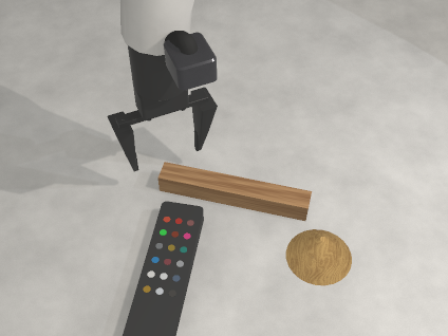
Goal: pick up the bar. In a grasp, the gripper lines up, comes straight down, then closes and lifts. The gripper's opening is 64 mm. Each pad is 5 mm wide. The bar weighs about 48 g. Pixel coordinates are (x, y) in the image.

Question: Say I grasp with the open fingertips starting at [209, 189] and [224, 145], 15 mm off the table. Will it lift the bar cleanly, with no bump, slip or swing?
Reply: No.
